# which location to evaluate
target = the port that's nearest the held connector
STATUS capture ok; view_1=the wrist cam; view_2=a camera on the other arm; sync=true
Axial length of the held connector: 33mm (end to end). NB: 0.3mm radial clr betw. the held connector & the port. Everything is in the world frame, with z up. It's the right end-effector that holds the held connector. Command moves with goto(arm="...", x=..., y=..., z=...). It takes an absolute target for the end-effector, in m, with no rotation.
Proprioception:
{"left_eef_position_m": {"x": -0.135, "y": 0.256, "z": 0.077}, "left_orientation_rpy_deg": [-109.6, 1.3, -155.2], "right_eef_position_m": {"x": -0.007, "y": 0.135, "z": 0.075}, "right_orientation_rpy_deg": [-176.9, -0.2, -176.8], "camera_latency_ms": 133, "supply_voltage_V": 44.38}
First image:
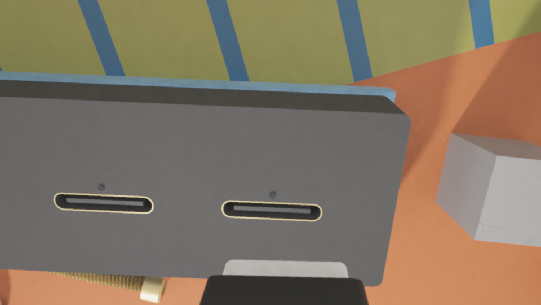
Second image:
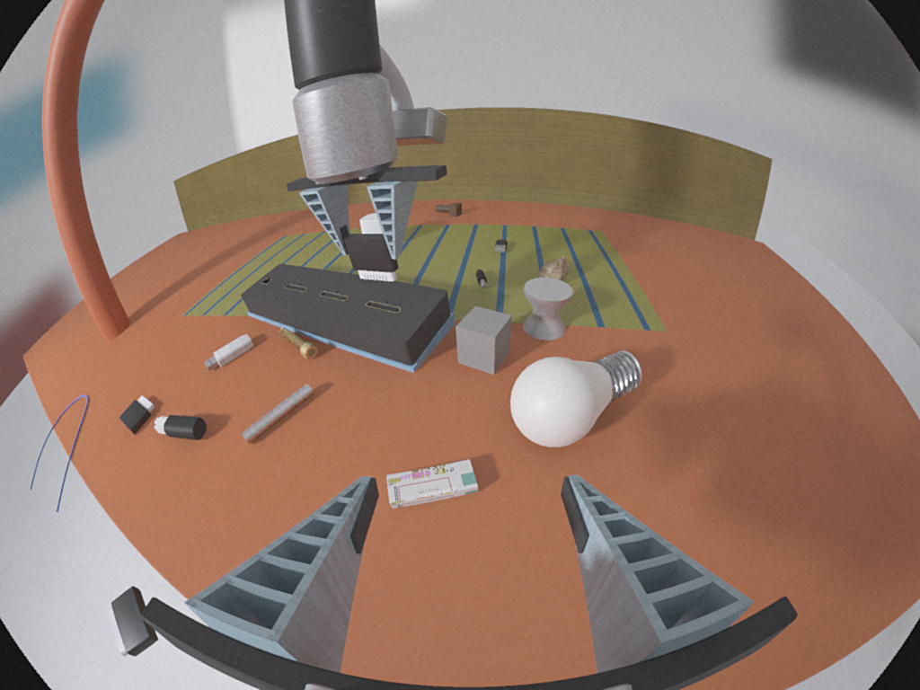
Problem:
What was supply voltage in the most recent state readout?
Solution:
44.38 V
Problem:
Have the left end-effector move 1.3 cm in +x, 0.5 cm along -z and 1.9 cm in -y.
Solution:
goto(arm="left", x=-0.122, y=0.237, z=0.072)
